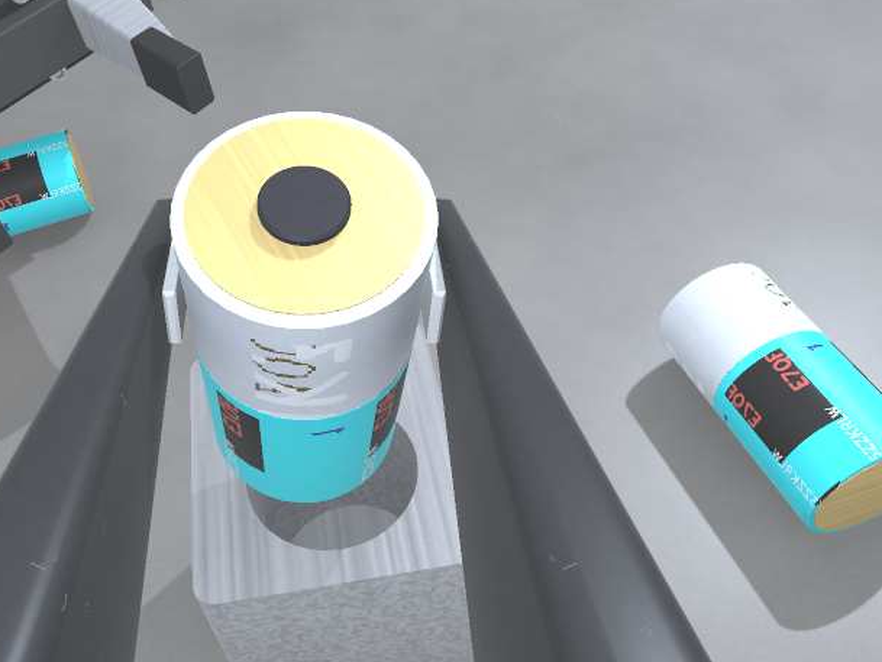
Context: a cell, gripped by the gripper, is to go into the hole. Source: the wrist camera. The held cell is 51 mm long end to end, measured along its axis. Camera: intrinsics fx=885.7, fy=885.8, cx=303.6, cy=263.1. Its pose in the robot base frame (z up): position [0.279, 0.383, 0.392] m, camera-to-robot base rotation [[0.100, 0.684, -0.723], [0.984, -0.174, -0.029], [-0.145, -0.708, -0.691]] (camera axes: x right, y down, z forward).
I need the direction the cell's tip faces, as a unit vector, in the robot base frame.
[-0.24, -0.12, -0.96]
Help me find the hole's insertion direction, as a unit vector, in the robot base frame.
[0.00, 0.00, -1.00]
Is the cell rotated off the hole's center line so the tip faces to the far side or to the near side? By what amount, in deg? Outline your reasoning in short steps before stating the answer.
Tip at (304, 414)
50 mm back along its center line: (304, 208)
If it were straight, that would be at (235, 134)
The difference has a component of 74.2 px to the near side
At about 6.04 px/mm, that's 74.2 / 6.04 = 12.3 mm
Its top leans asin(12.3 / 50) = 14° that way, so its tip points to the far side
Answer: Far side, 14°
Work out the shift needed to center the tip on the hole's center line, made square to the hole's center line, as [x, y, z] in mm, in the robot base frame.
[0.7, 2.1, 0.0]
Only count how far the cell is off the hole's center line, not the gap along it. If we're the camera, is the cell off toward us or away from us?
away from us
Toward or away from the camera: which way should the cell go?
Toward the camera
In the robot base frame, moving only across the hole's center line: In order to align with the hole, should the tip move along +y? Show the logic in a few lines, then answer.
Move right ≈ 2.0 mm, along [-0.08, 1.00, 0.00]
Move to the far side ≈ -0.9 mm, along [-1.00, -0.08, 0.00]
y: 2.0 × 1.0 + -0.9 × -0.08 = 2.1 mm
Answer: Yes
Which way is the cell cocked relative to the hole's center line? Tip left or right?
Left
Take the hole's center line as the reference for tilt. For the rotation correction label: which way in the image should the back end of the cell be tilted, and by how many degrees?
Left, 6°
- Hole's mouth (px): (331, 469)
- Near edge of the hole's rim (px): (349, 547)
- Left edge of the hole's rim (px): (247, 490)
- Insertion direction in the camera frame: [0.15, 0.71, 0.69]
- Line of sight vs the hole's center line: 33°
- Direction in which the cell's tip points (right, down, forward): [0.00, 0.54, 0.84]
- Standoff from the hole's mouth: 13.9 mm
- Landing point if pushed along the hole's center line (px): (317, 468)
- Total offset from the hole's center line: 2.2 mm
